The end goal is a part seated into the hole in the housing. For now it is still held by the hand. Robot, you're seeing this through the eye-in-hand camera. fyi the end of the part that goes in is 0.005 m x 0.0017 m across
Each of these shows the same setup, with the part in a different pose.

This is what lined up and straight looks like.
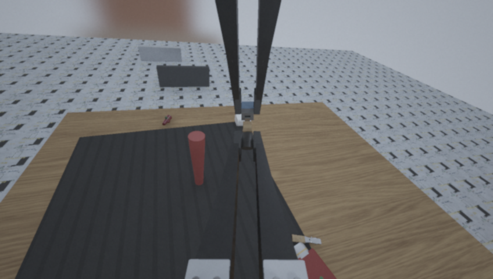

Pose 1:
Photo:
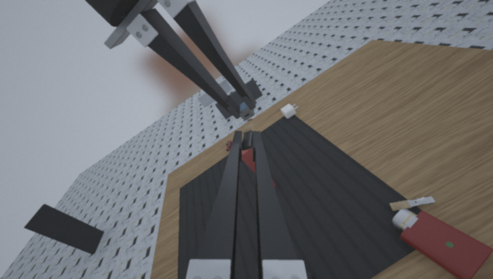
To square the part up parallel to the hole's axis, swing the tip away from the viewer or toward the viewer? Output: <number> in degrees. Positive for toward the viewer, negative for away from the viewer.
0

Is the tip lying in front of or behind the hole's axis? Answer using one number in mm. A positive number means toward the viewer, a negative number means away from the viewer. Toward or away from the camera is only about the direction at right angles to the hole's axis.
1.7

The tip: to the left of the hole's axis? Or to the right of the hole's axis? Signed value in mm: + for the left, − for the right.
-3.3

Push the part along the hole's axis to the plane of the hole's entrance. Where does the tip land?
[250, 114]

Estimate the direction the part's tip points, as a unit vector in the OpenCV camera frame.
[0.08, -0.61, 0.79]

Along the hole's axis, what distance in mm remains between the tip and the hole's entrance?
10.3 mm

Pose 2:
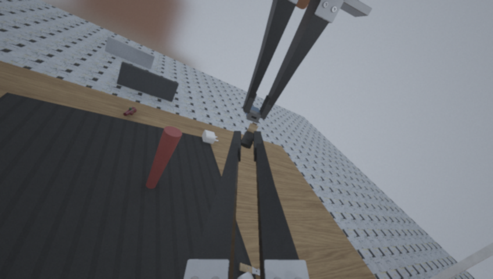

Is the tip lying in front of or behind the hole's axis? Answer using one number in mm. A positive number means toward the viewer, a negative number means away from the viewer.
-1.8

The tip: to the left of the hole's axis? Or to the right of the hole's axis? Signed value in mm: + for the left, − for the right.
0.5

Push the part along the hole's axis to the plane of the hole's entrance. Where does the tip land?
[253, 119]

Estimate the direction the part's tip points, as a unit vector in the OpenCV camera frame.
[0.21, -0.47, 0.86]

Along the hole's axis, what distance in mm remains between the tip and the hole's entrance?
Can't tell exactly at this size: probably 0 to 14 mm. A closer look would help.

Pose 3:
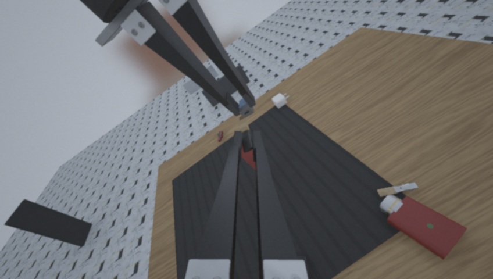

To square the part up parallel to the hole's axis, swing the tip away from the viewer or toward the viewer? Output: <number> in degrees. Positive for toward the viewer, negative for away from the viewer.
-4

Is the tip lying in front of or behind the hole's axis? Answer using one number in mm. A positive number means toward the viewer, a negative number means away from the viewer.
4.1

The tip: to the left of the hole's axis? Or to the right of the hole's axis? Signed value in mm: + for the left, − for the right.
5.4

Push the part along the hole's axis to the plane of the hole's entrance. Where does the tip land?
[241, 109]

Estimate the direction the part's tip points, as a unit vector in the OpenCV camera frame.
[-0.16, -0.70, 0.70]

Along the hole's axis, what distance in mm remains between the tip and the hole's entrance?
11.7 mm

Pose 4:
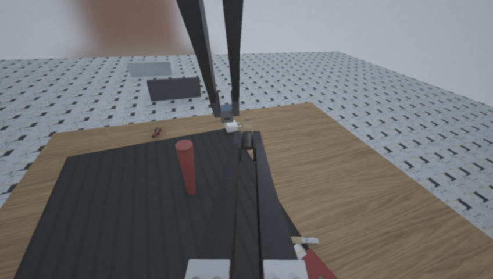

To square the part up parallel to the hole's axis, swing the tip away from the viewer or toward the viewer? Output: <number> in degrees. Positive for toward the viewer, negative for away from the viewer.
-2

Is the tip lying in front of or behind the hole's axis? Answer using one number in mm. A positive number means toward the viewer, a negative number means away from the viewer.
1.6

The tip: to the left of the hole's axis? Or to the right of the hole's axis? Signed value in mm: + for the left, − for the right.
-20.4

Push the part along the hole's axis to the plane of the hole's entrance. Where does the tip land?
[247, 117]

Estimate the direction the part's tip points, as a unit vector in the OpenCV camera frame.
[0.01, -0.62, 0.79]

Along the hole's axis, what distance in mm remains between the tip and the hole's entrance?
4.5 mm

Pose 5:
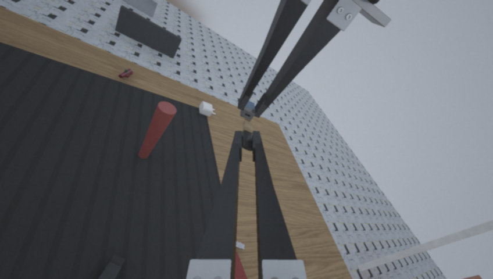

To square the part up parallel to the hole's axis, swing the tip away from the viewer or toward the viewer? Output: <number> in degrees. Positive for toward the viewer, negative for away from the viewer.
0

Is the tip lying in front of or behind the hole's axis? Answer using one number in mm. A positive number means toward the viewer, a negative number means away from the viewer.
0.3

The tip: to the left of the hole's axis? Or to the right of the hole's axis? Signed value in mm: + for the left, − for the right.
0.0

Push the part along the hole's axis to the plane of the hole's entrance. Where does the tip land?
[247, 115]

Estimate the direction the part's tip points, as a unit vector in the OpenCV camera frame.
[0.01, -0.62, 0.79]

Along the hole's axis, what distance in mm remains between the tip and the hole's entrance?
7.8 mm

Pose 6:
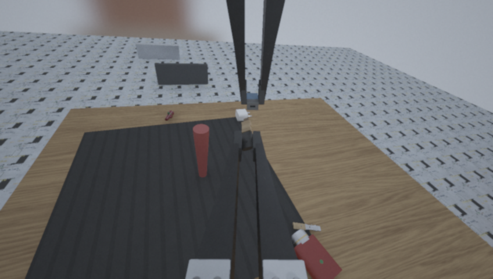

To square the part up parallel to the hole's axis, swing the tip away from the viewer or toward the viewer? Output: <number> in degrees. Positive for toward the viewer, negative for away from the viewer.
-1

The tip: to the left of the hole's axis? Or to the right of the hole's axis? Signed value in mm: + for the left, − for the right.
7.0

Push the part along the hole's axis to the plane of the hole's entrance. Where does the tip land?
[246, 106]

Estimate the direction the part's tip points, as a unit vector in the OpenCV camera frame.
[-0.03, -0.64, 0.77]

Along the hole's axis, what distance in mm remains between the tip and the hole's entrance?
23.3 mm

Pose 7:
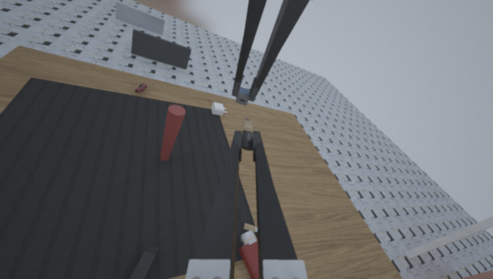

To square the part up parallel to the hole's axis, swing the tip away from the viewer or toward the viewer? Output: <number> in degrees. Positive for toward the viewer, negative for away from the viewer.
-1

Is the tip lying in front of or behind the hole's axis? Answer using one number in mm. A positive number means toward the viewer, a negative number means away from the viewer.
-4.4

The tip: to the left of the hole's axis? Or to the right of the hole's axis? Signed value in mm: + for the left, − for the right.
-5.9

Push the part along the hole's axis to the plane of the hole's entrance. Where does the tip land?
[247, 104]

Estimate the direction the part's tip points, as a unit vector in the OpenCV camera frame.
[0.00, -0.64, 0.77]

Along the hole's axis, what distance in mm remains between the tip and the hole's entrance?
28.4 mm
